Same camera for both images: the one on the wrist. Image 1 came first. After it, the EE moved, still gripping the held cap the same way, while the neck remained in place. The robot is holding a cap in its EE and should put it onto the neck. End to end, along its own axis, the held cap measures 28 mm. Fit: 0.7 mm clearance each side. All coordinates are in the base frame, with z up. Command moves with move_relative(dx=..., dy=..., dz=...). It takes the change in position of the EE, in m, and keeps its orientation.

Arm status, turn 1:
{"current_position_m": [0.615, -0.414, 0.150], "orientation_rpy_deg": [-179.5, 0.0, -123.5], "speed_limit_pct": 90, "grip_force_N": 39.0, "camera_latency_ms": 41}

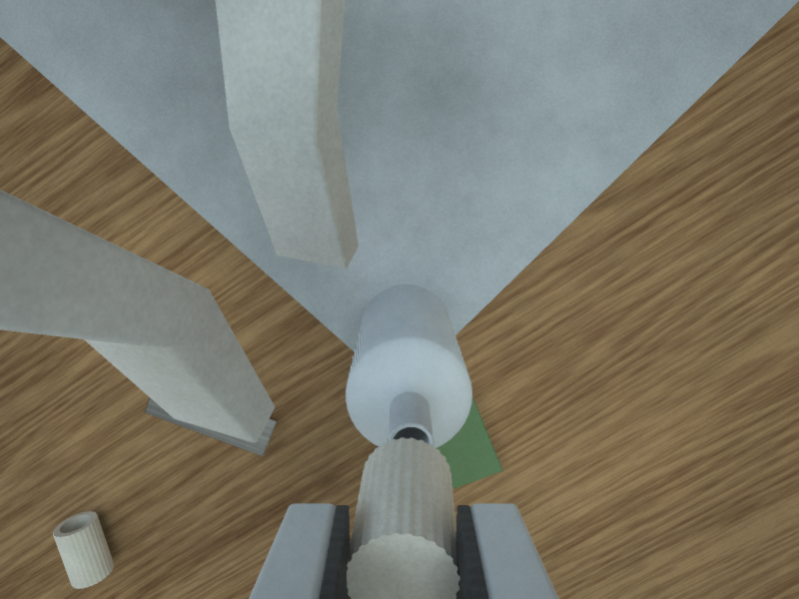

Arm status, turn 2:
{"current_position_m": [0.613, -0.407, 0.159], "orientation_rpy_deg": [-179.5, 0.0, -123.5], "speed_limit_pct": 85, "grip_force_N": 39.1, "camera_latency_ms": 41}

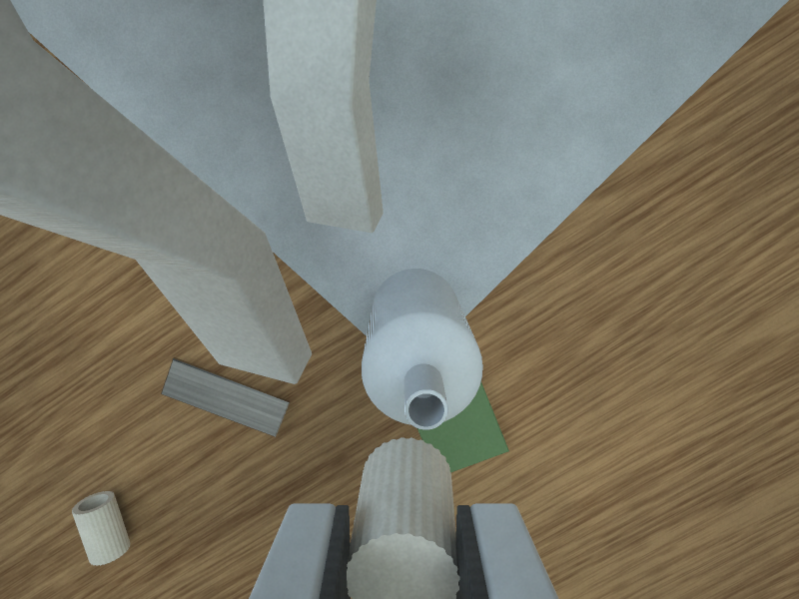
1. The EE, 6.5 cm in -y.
move_relative(dx=0.000, dy=-0.065, dz=0.000)
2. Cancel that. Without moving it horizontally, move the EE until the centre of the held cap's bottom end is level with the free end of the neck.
move_relative(dx=0.000, dy=0.000, dz=-0.033)
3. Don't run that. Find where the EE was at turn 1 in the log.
[0.615, -0.414, 0.150]
